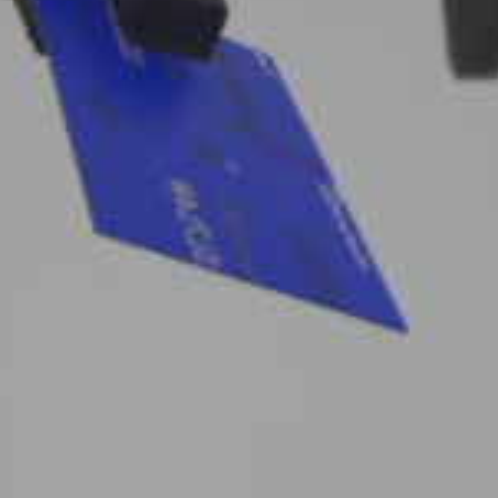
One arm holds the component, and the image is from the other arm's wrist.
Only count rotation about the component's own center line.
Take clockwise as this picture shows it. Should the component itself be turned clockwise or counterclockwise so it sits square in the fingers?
counterclockwise
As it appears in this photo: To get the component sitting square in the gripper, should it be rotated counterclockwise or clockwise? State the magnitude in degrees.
counterclockwise, 9 degrees
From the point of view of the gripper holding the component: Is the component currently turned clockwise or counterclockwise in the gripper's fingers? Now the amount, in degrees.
counterclockwise, 9 degrees
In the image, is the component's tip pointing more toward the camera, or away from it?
toward
